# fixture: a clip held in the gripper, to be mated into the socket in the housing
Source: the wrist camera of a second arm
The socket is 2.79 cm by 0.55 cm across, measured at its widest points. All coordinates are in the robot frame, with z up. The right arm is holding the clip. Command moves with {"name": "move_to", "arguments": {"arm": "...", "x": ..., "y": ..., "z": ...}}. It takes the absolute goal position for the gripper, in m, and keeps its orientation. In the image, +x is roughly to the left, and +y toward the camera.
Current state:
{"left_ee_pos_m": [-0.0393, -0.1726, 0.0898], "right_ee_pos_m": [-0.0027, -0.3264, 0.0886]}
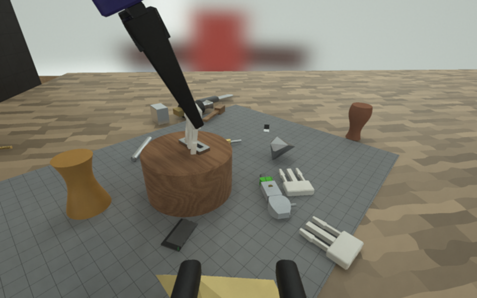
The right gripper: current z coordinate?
0.0886
